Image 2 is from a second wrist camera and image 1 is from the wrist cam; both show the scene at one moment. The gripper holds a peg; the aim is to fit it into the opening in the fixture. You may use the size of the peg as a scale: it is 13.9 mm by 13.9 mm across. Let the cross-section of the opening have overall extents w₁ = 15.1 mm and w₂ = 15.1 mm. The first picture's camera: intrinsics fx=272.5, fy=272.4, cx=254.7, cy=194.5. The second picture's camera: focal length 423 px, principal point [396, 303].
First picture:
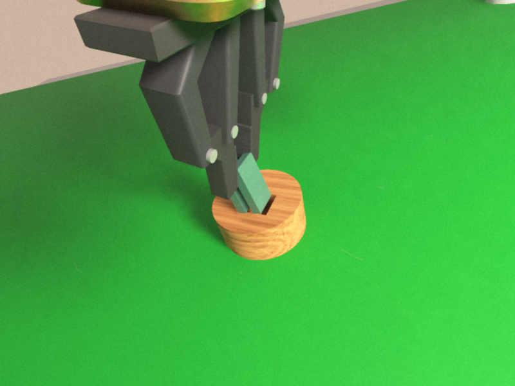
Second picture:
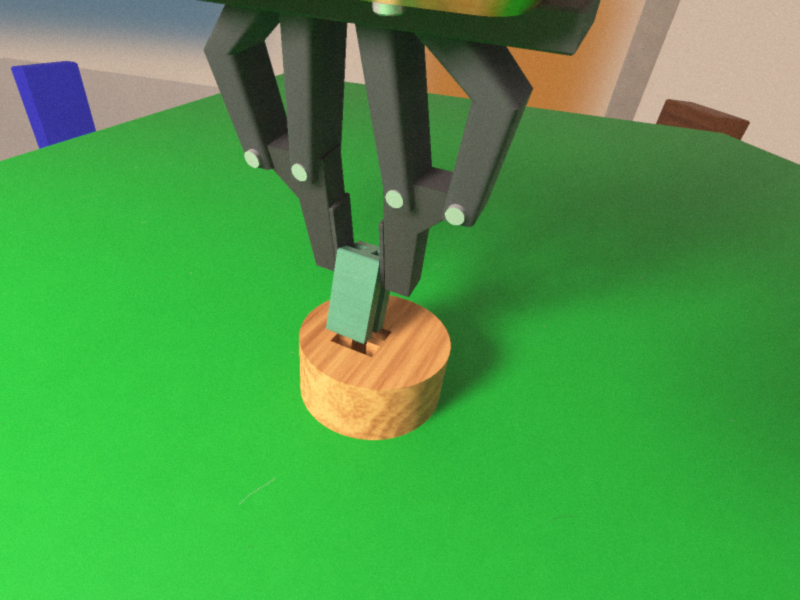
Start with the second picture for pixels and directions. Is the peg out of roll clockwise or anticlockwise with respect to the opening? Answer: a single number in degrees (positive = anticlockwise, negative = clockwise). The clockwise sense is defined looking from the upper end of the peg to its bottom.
-1

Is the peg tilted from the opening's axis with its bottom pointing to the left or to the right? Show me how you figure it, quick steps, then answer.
Bottom at [354, 329]
20 mm back along its center line: [364, 273]
If it were straight, that would be at [358, 277]
The difference has a component of 6.0 px to the right
At about 3.26 px/mm, that's 6.0 / 3.26 = 1.8 mm
Its upper end leans asin(1.8 / 20) = 5° that way, so its bottom points to the left
So: left

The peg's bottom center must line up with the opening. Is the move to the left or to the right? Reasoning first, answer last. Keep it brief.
Bottom at [354, 329], opening at [361, 336]
Gap along the axis ≈ 1.5 mm
Pushed straight in, it lands at [354, 332]
Its miss has a component of 7.3 px to the left
Scale that way ≈ 3.03 px/mm
Offset = 7.3 / 3.03 = 2.4 mm
So: right

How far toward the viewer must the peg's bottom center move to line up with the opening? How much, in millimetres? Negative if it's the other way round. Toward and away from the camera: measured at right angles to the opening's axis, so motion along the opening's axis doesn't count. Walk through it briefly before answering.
The second picture: bottom at [354, 329], opening at [361, 336]
The first picture: bottom at [255, 204], opening at [258, 203]
Let g be the gap along the axis, d the offset away from the second picture's camera, and s the offset to the right in the second picture
s ≈ -2.4 mm
In the second picture it looks 2.1 mm out along the axis: 0.78 g + 0.63 d + 0.01 s = 2.1
In the first picture it looks -1.9 mm across the axis (right is positive): -0.99 d + 0.16 s = -1.9
Solving: g = 1.5 mm, d = 1.5 mm
So: 1.5

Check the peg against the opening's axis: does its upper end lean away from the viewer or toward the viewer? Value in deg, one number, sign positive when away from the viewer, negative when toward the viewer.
10

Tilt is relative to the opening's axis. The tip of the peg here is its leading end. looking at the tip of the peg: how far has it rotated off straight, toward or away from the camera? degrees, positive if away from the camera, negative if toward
-10°
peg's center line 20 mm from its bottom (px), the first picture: [239, 174]
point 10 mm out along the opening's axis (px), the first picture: [254, 189]
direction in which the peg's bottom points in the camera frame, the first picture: [0.39, 0.75, 0.54]
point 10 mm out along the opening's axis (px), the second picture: [363, 311]
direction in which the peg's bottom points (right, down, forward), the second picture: [-0.19, 0.90, 0.40]
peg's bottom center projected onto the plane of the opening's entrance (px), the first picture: [256, 206]

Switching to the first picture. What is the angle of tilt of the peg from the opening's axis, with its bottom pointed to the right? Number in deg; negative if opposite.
9

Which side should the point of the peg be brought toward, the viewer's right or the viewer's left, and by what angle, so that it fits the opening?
The viewer's left, 9°
